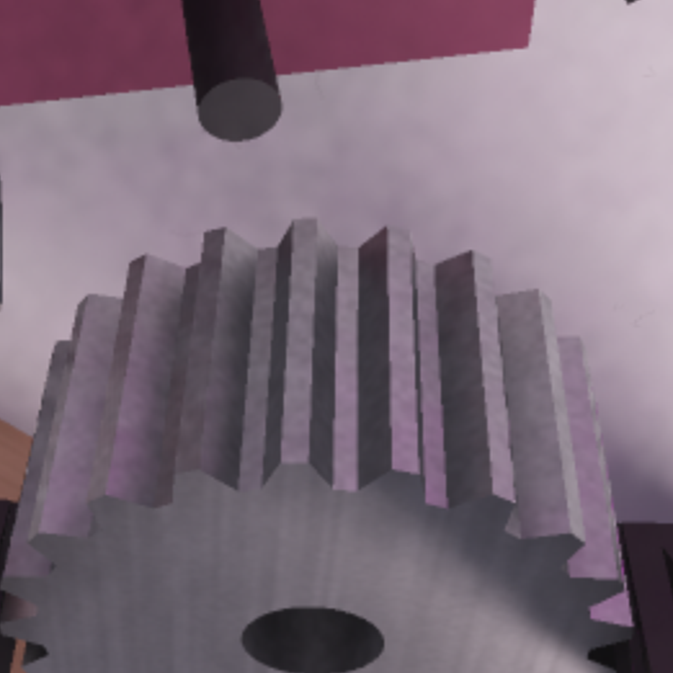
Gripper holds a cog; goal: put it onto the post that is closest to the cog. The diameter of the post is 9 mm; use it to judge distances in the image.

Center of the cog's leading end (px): (319, 407)
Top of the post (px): (240, 110)
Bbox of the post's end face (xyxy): [198, 78, 282, 141]
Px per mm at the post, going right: 9.4
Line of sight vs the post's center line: 43 degrees
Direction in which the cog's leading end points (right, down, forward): [0.03, -0.68, 0.73]
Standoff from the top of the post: 39.7 mm
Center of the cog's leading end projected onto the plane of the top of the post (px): (257, 92)
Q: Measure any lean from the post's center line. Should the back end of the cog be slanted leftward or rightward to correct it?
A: It should be slanted rightward.
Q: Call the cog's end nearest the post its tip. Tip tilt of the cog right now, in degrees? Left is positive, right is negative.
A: -11°
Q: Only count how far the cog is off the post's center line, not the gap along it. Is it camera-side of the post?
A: Yes.
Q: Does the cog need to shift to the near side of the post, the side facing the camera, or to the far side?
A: far
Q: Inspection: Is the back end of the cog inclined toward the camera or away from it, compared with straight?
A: The back end is inclined 3° toward the camera.
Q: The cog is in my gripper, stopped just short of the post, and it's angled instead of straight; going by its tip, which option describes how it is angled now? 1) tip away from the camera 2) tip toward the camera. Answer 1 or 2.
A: 1
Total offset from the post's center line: 3.0 mm
